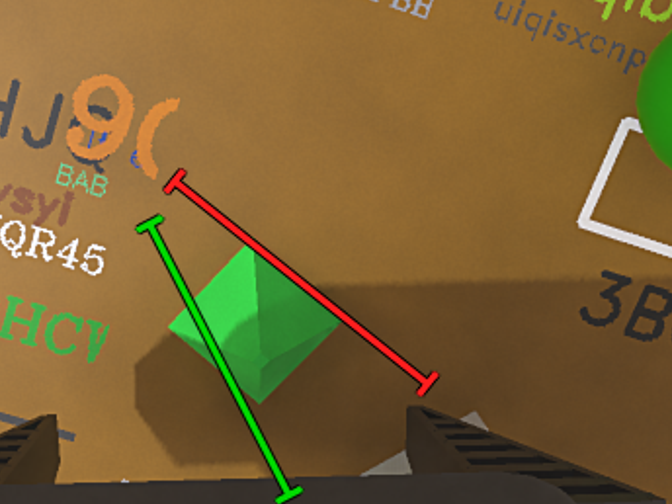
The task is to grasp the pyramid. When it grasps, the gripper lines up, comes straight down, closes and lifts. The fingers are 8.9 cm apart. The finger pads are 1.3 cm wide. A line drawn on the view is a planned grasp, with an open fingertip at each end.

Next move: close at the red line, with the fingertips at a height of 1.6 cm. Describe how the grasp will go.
The fingers miss it, and close on air.
